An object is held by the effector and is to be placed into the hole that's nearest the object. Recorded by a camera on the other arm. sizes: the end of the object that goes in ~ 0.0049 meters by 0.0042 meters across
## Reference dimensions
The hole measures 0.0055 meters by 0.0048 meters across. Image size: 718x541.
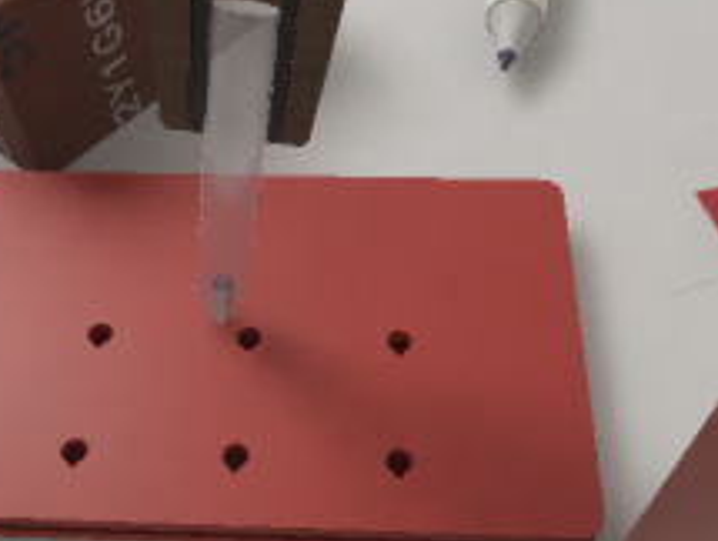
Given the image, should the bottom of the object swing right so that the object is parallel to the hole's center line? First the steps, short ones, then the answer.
Bottom at [220, 313]
50 mm back along its center line: [238, 98]
If it were straight, that would be at [178, 113]
The difference has a component of 61.5 px right
At about 6.84 px/mm, that's 61.5 / 6.84 = 9.0 mm
Its back end leans asin(9.0 / 50) = 10° that way, so its bottom points left
Answer: Yes

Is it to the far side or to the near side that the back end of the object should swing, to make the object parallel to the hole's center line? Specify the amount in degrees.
Near side, 2°

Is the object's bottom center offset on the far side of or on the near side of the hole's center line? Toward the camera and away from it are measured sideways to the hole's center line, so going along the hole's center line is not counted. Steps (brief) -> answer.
Bottom at [220, 313], hole at [248, 337]
Gap along the axis ≈ 1.3 mm
Pushed straight in, it lands at [221, 317]
Its miss has a component of 25.0 px to the far side
Scale that way ≈ 4.27 px/mm
Offset = 25.0 / 4.27 = 5.9 mm
Answer: Far side

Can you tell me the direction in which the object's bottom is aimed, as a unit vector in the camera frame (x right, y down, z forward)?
[-0.14, 0.60, 0.79]

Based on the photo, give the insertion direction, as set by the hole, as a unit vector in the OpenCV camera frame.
[0.03, 0.54, 0.84]

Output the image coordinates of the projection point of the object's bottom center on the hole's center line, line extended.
[248, 333]
